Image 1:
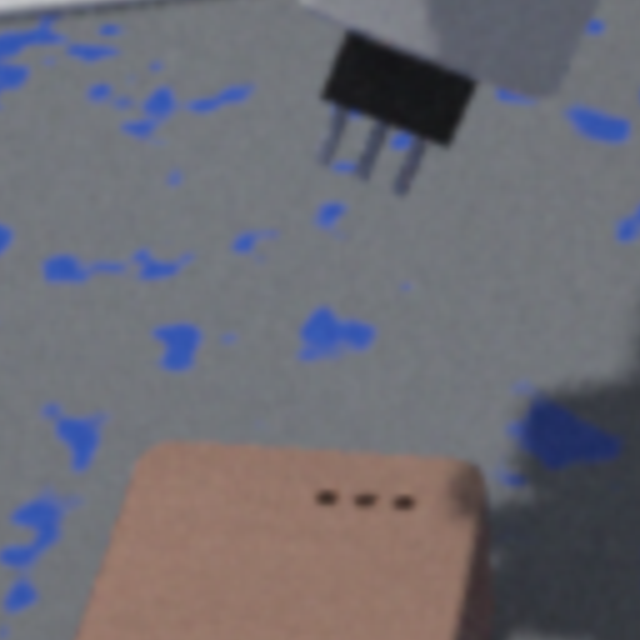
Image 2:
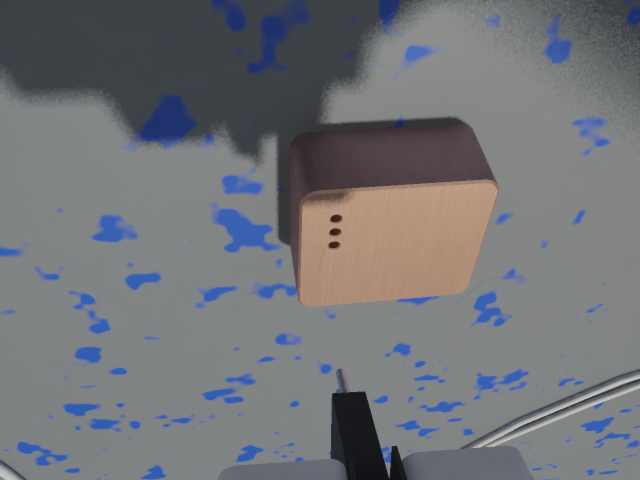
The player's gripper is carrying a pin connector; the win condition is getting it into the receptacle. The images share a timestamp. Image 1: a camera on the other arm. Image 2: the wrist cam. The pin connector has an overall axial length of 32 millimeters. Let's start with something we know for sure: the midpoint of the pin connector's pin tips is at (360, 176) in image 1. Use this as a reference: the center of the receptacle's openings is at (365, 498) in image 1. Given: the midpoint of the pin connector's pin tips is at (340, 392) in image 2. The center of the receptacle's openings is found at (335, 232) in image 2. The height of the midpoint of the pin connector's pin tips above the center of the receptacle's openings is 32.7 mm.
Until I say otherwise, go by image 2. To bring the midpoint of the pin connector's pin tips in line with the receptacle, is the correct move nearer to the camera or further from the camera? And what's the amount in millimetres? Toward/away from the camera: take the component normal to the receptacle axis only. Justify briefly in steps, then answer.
Image 2: tip at (340, 392), receptacle at (335, 232)
Image 1: tip at (360, 176), receptacle at (365, 498)
Let g be the gap along the axis, d the offset away from image 2's camera, and s the offset to the right in image 2
s ≈ -4.0 mm
In image 2 it looks 23.0 mm out along the axis: 0.75 g + 0.67 d + 0.01 s = 23.0
In image 1 it looks 2.2 mm across the axis (right is positive): -1.0 d - 0.07 s = 2.2
Solving: g = 32.4 mm, d = -1.9 mm
Final answer: 1.9 mm further
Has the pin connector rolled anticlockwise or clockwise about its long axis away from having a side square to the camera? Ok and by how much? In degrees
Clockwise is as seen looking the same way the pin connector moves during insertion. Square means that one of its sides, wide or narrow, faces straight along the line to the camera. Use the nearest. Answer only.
11° clockwise
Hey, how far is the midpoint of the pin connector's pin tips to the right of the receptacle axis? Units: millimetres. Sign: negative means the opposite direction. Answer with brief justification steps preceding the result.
Tip at (340, 392), receptacle at (335, 232)
Gap along the axis ≈ 32.7 mm
Pushed straight in, it lands at (312, 229)
Its miss has a component of 22.0 px to the left
Scale that way ≈ 5.57 px/mm
Offset = 22.0 / 5.57 = 3.9 mm
Final answer: -3.9
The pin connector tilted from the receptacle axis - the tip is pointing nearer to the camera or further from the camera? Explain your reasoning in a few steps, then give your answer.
If it were straight, the pin connector would be seen about 61° from end-on
It's seen about 38° from end-on
Its rear end leans 61 - 38 = 23° nearer to the camera, so its tip points further from the camera
Final answer: further
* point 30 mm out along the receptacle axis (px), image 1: (339, 230)
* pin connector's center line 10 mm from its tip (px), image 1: (399, 85)
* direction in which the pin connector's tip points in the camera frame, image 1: [-0.31, 0.78, 0.54]
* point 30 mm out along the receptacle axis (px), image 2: (364, 378)
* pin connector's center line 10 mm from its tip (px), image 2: (350, 439)
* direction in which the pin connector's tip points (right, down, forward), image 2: [-0.11, -0.41, 0.90]
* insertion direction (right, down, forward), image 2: [-0.13, -0.73, 0.67]
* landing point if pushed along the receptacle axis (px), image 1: (387, 468)
